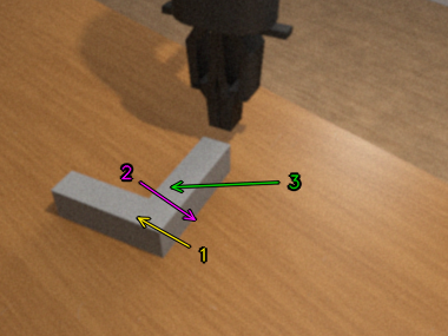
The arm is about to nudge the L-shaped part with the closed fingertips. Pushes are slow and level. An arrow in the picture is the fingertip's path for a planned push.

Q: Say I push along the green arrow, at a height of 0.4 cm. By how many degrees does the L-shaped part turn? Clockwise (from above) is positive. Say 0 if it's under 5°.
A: -30

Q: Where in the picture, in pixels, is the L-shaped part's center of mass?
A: (152, 198)

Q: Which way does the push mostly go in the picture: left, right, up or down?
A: left
